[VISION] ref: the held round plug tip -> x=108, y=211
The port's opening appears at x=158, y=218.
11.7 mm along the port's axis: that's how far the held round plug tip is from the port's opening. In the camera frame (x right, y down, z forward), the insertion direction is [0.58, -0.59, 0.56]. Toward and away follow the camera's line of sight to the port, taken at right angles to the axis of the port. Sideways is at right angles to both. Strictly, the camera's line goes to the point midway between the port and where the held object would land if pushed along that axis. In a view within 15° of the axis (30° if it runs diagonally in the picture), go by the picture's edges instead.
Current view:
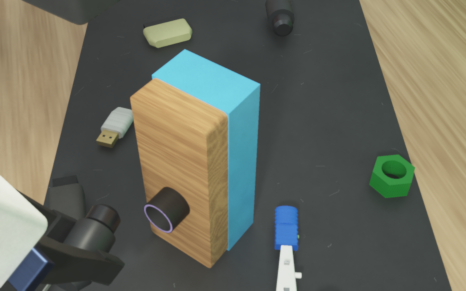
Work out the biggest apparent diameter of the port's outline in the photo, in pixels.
33 px
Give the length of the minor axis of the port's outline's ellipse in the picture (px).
14 px
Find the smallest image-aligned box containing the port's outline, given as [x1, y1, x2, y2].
[145, 206, 170, 231]
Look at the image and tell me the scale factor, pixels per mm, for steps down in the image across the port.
1.8
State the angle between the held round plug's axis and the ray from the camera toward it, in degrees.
64°
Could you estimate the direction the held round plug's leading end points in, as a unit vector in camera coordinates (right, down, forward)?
[0.34, -0.72, 0.61]
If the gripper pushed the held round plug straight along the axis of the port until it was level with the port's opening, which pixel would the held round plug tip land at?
x=123, y=197
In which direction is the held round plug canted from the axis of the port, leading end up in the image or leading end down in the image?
Up
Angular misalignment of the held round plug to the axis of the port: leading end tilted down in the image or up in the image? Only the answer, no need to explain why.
Up
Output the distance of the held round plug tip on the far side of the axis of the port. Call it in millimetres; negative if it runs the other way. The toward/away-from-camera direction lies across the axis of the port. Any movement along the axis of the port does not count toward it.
+13.9
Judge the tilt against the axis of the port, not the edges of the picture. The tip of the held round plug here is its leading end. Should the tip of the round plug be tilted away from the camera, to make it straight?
No
